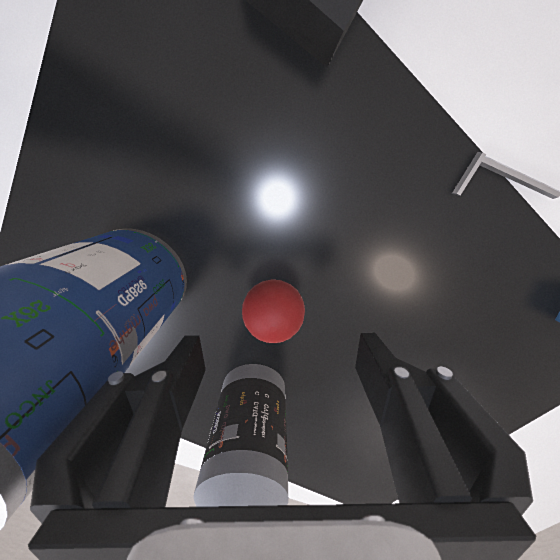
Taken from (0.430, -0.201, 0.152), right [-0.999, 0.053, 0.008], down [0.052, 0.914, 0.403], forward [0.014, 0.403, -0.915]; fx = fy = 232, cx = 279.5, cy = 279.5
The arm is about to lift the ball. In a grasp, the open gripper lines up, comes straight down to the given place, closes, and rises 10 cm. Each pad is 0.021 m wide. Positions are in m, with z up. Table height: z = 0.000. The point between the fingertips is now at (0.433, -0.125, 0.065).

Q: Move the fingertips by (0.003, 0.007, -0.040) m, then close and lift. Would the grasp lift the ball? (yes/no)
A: yes

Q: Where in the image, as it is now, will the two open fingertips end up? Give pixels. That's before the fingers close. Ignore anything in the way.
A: (218, 319) and (332, 317)
